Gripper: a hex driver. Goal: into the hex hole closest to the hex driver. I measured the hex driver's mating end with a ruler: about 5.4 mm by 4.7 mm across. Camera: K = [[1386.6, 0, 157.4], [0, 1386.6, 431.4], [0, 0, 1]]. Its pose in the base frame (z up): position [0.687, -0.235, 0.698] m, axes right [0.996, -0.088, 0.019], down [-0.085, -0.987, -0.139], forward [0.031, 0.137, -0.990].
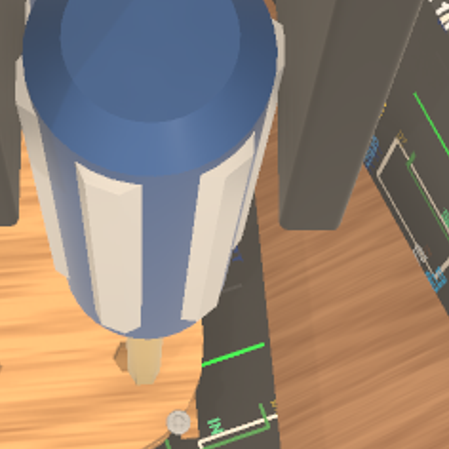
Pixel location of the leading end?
(144, 371)
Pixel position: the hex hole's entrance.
(130, 355)
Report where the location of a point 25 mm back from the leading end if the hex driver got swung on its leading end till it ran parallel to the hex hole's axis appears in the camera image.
(145, 340)
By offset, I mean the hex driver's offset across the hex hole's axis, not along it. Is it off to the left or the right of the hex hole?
right
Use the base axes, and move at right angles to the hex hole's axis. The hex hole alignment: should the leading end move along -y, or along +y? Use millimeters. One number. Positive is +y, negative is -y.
3
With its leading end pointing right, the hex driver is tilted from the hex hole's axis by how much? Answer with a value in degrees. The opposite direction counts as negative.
0
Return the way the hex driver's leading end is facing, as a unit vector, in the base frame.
[0.01, 0.00, -1.00]
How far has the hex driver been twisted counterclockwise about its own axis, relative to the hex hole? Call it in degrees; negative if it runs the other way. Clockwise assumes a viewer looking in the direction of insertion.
-3
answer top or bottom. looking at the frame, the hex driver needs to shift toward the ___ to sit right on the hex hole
top
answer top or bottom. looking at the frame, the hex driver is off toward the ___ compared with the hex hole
bottom
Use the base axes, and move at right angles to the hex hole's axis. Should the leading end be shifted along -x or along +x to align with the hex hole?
-x
